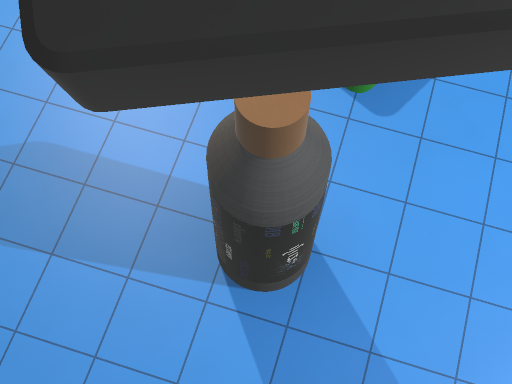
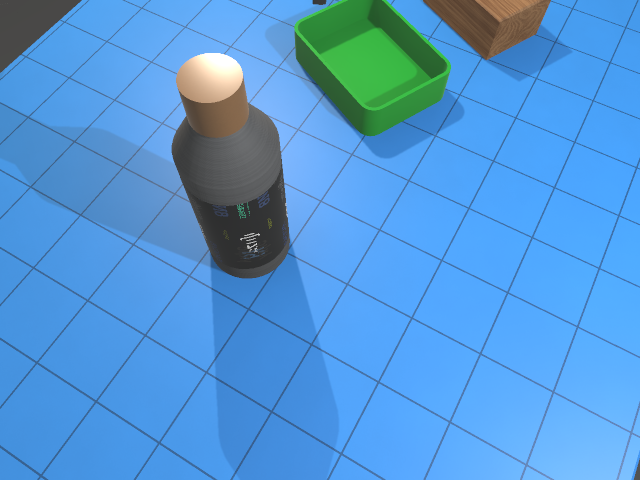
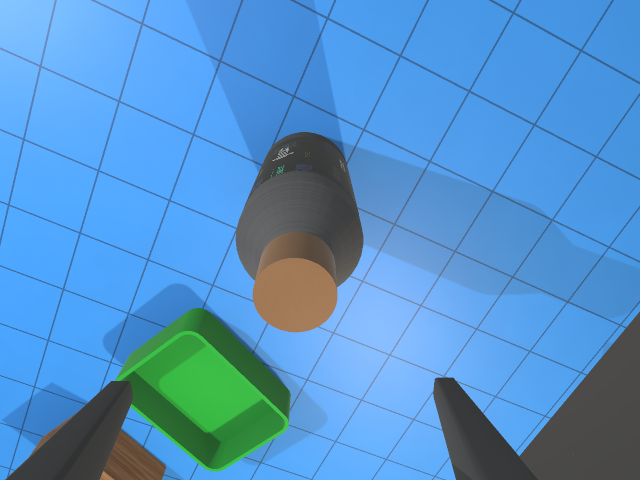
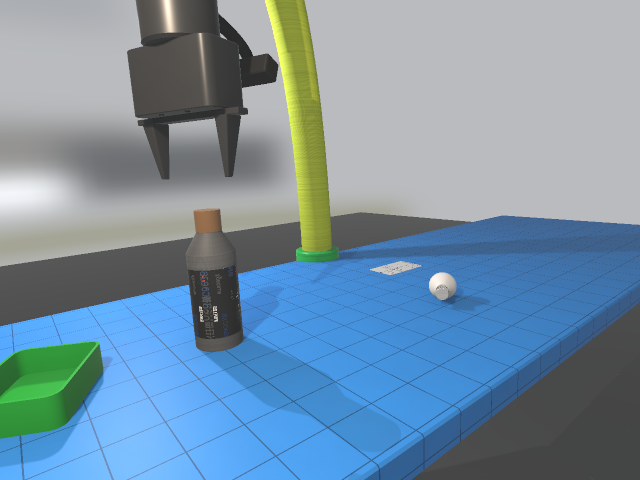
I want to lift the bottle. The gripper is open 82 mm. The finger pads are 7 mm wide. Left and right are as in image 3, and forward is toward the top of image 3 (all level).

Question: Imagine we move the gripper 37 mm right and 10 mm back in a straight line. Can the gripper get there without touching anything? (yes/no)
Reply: yes
